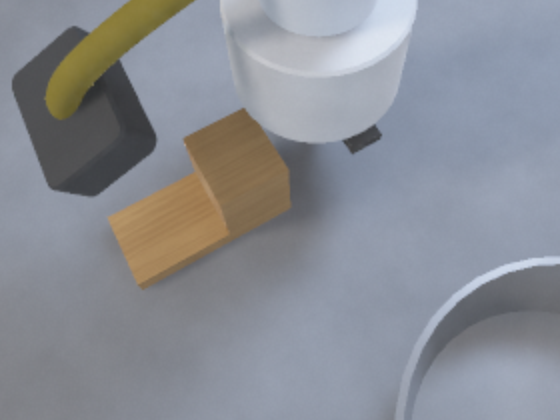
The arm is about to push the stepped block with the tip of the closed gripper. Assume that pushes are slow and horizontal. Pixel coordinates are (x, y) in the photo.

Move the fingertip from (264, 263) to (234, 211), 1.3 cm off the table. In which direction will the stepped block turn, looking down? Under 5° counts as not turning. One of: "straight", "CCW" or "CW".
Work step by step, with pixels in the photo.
In the photo, it goes mostly up.
The center of mass is at (223, 187). Projected to the push's height, it's at (225, 194).
The push's line passes through the center of mass.
Pushing up, through the center of mass, slides it with almost no turn.
Answer: straight
